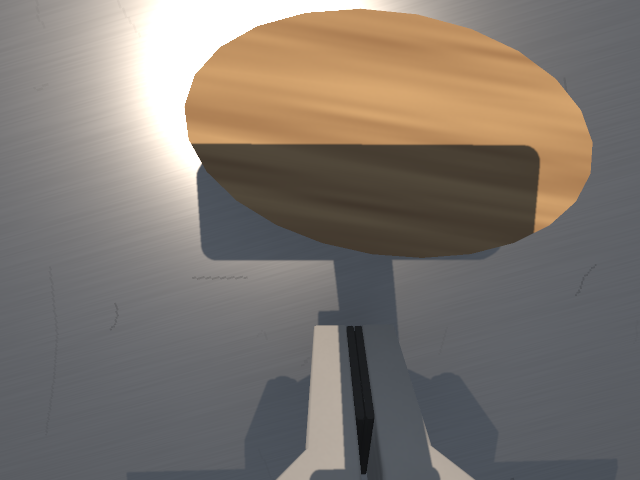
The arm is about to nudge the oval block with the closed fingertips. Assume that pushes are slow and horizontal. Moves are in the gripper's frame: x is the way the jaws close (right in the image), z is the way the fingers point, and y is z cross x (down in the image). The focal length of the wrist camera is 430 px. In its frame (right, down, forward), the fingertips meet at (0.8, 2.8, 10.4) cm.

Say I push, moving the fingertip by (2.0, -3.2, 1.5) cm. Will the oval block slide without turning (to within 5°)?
No.
